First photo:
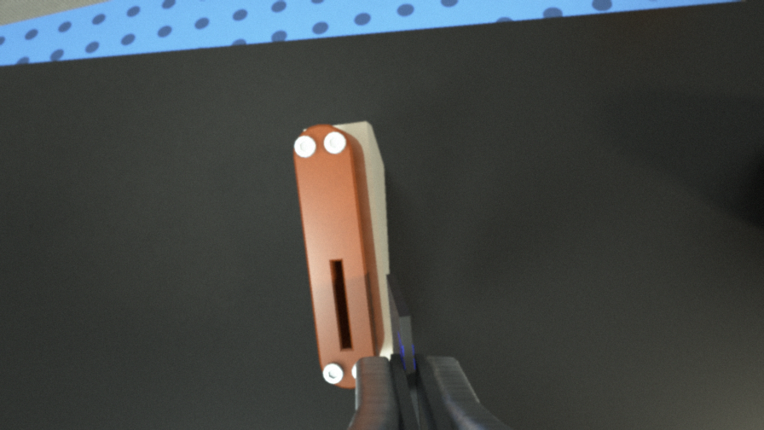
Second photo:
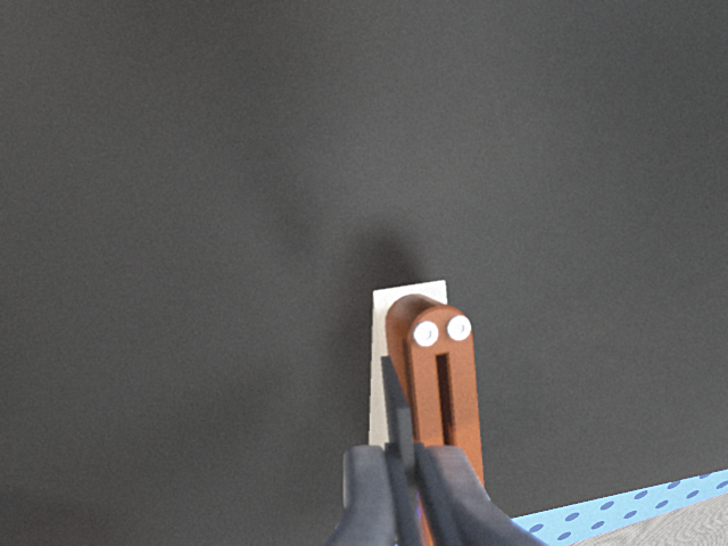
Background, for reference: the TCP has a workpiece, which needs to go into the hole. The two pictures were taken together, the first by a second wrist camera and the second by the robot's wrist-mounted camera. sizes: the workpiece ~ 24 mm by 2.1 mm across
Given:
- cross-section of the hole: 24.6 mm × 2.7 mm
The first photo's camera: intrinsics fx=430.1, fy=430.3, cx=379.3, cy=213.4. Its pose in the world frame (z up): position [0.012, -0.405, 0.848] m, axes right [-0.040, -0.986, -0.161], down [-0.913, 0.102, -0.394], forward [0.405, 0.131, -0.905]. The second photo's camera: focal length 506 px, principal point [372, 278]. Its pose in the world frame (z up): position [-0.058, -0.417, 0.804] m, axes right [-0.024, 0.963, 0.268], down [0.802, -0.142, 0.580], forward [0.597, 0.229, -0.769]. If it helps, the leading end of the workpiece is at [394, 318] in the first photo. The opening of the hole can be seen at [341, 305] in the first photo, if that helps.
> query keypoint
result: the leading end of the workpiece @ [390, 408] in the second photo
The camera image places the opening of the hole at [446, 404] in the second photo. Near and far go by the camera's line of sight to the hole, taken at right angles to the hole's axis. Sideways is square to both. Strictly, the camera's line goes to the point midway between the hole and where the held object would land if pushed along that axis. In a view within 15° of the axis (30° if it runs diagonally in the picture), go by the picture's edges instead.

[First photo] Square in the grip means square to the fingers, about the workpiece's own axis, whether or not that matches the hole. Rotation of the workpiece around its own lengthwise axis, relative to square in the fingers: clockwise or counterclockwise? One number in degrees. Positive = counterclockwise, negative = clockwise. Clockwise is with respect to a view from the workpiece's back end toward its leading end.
+7
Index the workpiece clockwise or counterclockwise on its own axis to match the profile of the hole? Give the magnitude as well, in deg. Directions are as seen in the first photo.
1° counterclockwise
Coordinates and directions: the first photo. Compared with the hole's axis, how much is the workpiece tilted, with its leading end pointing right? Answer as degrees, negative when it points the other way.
-10
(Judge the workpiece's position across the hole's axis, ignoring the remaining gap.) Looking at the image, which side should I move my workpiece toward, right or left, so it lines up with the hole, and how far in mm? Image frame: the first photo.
Left, 14.1 mm
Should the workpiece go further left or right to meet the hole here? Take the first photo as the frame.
left
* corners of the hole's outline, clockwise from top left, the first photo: [331, 261], [341, 260], [351, 349], [342, 349]
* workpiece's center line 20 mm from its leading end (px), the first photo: [403, 351]
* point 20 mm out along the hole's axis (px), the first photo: [322, 332]
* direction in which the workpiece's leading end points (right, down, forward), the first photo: [-0.06, -0.11, 0.99]
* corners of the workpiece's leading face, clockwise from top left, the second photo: [380, 356], [389, 355], [399, 458], [390, 459]
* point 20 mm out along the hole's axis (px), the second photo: [485, 442]
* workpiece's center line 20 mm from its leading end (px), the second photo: [400, 447]
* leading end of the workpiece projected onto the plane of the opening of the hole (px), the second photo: [386, 402]
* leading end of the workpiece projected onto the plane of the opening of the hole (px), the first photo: [395, 314]
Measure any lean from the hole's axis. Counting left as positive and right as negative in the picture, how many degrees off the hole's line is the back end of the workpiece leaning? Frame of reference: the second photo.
11°
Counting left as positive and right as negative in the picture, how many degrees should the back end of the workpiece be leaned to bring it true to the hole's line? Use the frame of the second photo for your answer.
-11°
